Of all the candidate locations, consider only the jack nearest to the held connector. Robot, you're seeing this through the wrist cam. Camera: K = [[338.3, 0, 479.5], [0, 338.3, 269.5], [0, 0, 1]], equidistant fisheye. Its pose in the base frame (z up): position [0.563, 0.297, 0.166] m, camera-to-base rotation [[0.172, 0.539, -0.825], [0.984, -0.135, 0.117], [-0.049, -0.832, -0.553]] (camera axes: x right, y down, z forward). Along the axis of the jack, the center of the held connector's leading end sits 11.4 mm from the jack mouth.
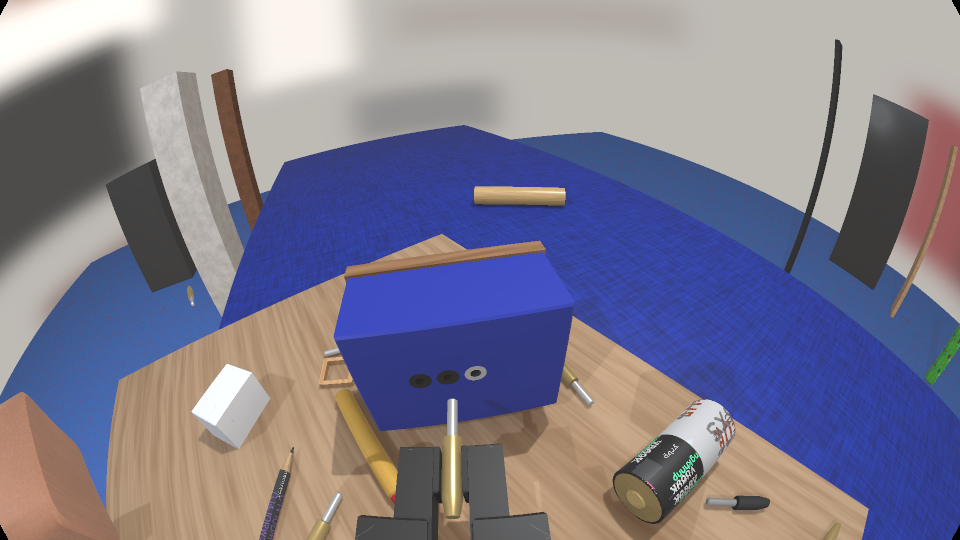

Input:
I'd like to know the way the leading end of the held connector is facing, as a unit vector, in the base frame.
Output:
[-0.99, 0.13, 0.00]

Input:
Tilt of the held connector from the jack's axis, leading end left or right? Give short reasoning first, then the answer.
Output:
Leading end at (452, 400)
30 mm back along its center line: (452, 468)
If it were straight, that would be at (463, 467)
The difference has a component of 10.9 px left
At about 2.9 px/mm, that's 10.9 / 2.9 = 3.8 mm
Its tail end leans asin(3.8 / 30) = 7° that way, so its leading end points right
Final answer: Right

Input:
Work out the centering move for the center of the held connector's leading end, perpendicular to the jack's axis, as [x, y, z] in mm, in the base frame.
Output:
[0.0, -0.5, 1.0]

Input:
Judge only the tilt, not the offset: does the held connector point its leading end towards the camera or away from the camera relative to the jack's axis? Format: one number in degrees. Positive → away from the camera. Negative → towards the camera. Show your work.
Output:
If it were straight, the held connector would be seen about 55° from end-on
It's seen about 56° from end-on
Its tail end leans 56 - 55 = 1° away from the camera, so its leading end points towards the camera
Final answer: -1

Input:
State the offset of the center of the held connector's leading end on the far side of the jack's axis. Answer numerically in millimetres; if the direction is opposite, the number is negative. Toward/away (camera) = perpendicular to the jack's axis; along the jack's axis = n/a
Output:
0.9

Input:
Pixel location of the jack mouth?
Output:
(448, 377)

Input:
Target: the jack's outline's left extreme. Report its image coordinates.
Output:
(443, 378)

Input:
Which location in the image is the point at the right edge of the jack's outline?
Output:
(453, 376)

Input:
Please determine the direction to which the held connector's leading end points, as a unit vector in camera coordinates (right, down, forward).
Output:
[-0.05, -0.55, 0.83]

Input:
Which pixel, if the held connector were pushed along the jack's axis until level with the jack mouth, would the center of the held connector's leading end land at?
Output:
(449, 378)
